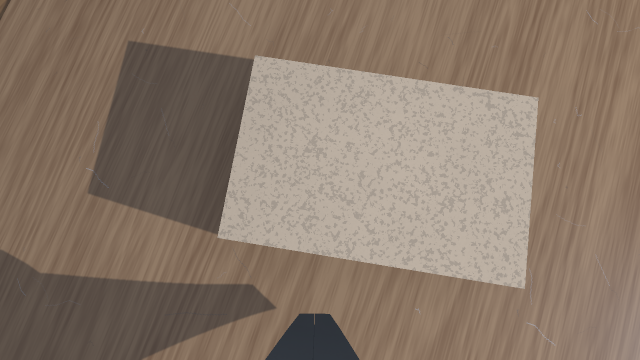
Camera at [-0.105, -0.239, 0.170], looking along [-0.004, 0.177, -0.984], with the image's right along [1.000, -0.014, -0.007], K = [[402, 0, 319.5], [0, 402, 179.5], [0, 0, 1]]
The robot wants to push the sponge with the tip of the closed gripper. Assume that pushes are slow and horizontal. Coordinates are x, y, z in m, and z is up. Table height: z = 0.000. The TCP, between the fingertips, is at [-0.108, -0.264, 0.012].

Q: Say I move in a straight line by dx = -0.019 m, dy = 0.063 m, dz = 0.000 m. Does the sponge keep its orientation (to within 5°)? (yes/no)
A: no
